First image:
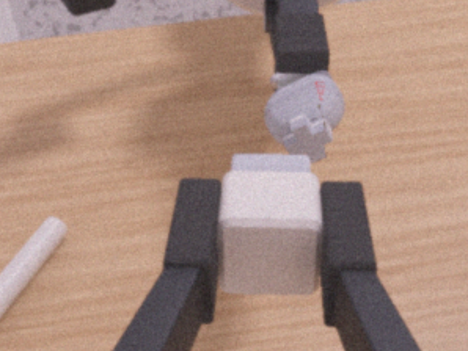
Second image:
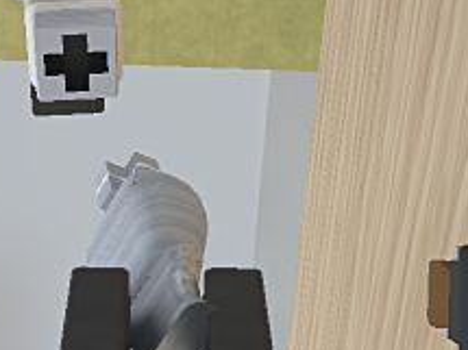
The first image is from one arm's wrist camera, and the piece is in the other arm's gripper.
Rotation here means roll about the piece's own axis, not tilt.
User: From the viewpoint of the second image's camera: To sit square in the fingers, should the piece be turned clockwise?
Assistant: No
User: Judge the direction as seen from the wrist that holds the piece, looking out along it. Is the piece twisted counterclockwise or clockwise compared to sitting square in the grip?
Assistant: Clockwise
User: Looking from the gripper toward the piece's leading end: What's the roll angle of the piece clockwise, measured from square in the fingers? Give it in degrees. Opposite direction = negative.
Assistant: +28.9
